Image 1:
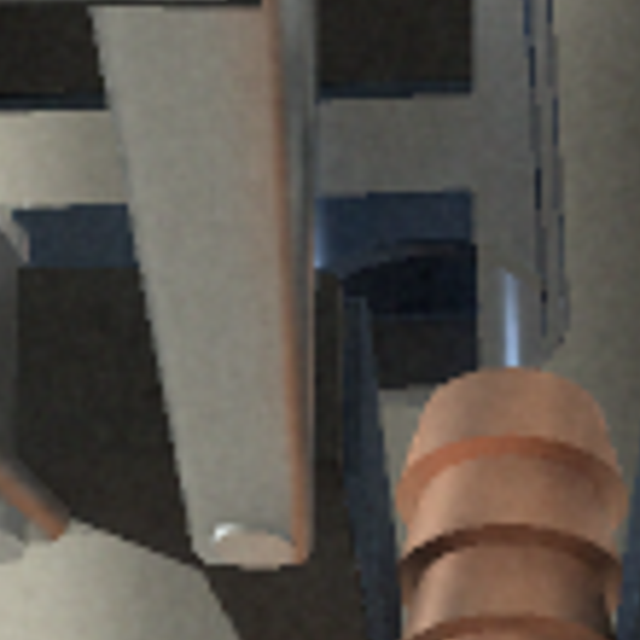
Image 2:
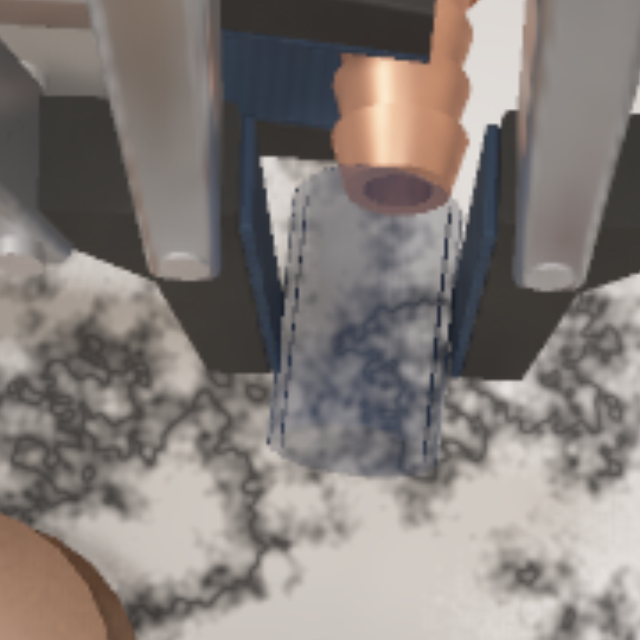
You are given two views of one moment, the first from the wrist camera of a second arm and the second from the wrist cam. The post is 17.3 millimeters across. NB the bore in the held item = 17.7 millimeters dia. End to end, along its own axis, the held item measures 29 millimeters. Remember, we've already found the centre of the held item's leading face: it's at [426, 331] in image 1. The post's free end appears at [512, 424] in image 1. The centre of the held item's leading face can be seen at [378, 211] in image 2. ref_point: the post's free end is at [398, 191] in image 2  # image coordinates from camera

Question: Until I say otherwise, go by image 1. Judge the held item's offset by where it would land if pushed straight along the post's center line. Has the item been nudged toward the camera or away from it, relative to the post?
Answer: Toward it
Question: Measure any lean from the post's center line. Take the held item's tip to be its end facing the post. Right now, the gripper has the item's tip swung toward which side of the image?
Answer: Right
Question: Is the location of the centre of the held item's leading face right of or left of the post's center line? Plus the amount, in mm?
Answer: Left, 6 mm
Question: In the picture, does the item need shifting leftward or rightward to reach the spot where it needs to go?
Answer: It needs shifting rightward.
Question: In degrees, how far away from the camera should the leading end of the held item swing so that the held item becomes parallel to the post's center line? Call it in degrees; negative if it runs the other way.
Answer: -4
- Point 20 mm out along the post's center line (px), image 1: [516, 166]
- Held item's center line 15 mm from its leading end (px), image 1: [416, 124]
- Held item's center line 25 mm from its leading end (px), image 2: [356, 418]
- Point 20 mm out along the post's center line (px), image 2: [391, 353]
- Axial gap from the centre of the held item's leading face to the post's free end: 5 mm
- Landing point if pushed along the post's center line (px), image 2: [379, 165]
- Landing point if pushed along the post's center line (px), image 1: [425, 403]
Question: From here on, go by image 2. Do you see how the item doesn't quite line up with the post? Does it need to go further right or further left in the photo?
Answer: It needs to go further right.
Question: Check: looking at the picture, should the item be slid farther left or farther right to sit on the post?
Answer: Farther right
